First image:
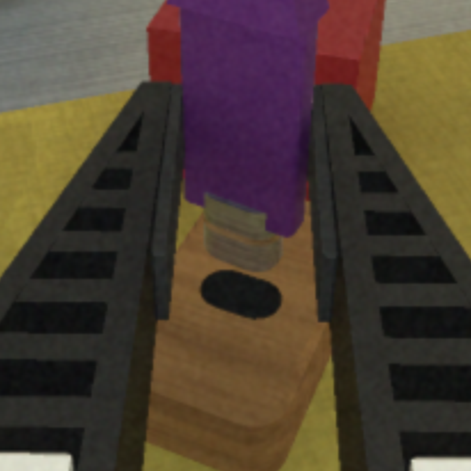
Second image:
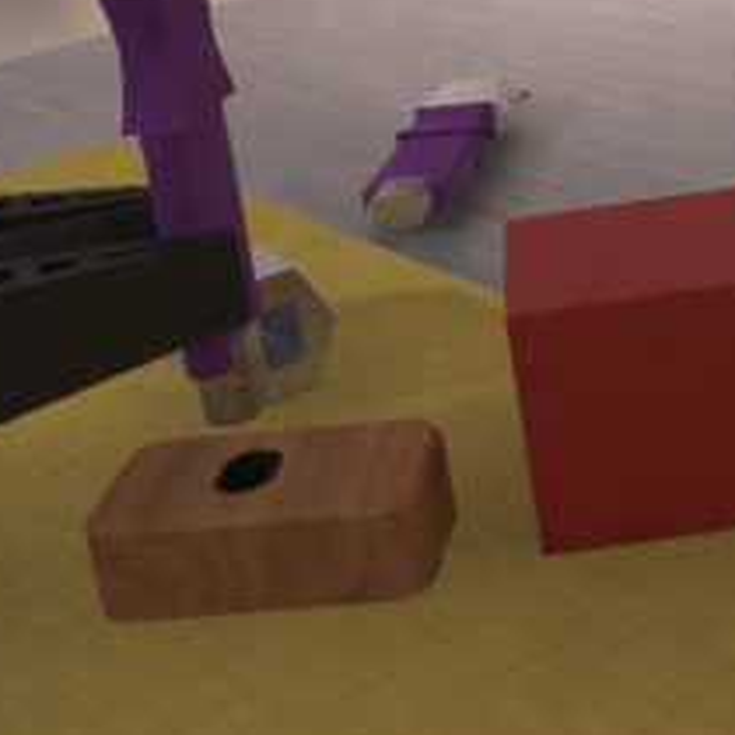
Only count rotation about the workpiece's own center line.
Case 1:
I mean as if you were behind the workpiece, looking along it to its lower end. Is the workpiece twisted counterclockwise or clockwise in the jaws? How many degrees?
26.6 deg clockwise
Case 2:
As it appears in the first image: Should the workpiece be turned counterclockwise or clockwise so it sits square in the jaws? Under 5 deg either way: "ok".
Counterclockwise
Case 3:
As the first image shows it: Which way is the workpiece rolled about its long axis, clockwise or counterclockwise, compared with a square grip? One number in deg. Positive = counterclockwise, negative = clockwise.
-26.6
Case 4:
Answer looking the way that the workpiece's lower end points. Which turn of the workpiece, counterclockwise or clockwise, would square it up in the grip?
Counterclockwise
